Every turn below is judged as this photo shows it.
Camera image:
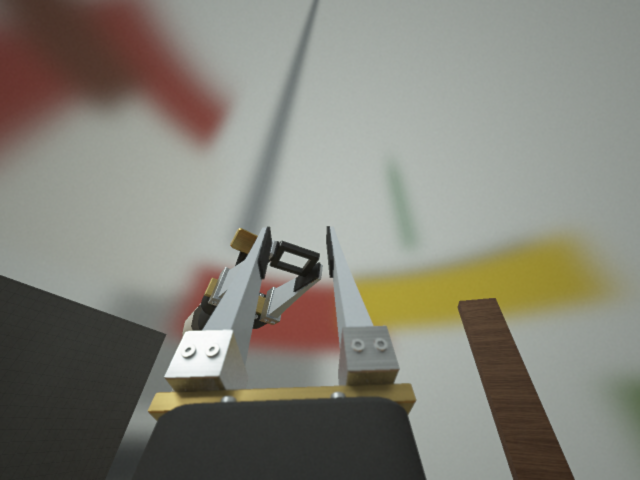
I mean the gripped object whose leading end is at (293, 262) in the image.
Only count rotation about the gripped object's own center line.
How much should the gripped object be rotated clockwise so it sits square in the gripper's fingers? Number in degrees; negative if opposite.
13
